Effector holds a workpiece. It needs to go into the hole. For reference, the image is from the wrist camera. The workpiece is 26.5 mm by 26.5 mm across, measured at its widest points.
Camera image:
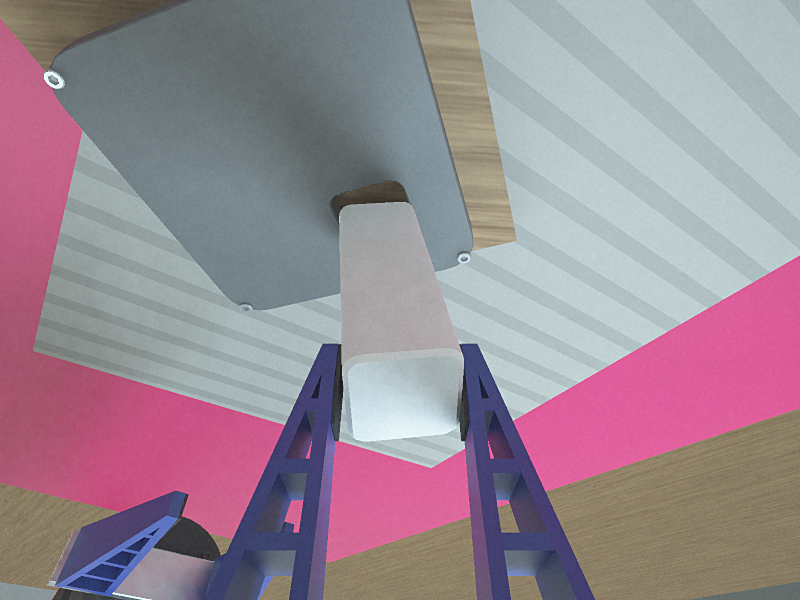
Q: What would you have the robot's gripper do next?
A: Tilt the workpiece's back end 5 deg left and 15 deg farther from the camera, pivoting on its tip. Turn it 18 deg counterclockwise, as seen from its back end. Move the workpiece 1 mm left and 2 mm closer to the camera. Then guide it straight in.

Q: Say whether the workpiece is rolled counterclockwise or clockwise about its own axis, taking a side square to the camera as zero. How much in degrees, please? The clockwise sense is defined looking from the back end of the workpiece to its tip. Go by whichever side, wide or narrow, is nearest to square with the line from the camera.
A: Clockwise, 6 deg
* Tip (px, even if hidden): (377, 236)
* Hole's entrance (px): (375, 218)
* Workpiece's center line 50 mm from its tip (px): (390, 314)
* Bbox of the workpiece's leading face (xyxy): [341, 203, 410, 267]
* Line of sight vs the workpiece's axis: 26 deg
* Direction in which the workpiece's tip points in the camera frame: [-0.11, -0.54, 0.83]
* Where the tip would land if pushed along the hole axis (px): (378, 223)
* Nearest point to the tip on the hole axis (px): (374, 231)
